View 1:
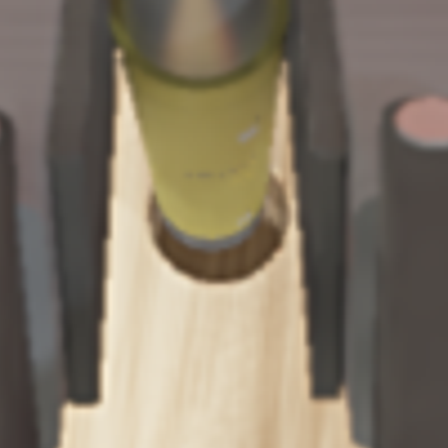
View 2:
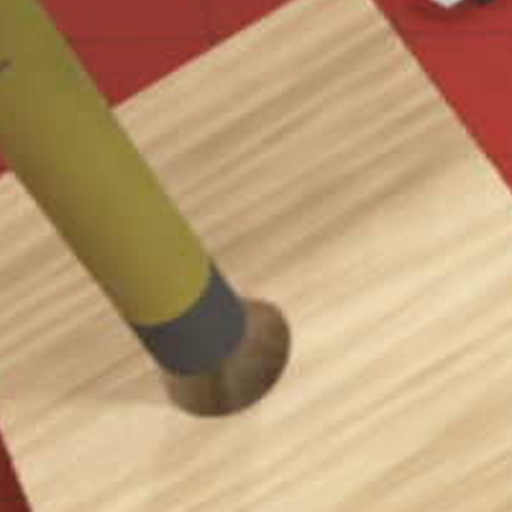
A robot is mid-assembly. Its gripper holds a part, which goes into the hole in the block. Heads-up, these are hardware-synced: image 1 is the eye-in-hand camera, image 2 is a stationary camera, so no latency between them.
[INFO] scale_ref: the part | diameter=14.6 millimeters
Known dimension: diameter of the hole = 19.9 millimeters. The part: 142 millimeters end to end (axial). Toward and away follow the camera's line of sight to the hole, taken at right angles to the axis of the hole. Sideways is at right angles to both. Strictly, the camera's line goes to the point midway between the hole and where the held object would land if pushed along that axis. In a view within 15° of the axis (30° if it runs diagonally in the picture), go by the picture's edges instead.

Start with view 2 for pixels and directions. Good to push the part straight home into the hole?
Yes. It's lined up and straight, so guide it straight in.

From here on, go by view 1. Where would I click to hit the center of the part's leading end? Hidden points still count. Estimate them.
(211, 198)

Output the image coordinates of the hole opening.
(218, 213)

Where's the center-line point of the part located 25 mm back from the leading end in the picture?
(209, 170)

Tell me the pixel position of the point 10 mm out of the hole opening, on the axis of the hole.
(218, 203)

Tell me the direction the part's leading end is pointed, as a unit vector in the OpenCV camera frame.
[0.00, 0.23, 0.97]

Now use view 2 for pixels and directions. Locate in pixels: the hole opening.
(224, 354)

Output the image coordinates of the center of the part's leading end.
(200, 334)

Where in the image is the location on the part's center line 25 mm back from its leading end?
(128, 233)

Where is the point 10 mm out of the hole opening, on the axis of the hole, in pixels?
(197, 316)

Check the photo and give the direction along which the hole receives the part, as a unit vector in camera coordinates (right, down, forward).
[0.39, 0.62, 0.68]

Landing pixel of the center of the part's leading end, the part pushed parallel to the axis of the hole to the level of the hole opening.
(220, 363)

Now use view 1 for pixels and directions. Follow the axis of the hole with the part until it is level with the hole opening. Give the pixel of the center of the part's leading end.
(212, 205)
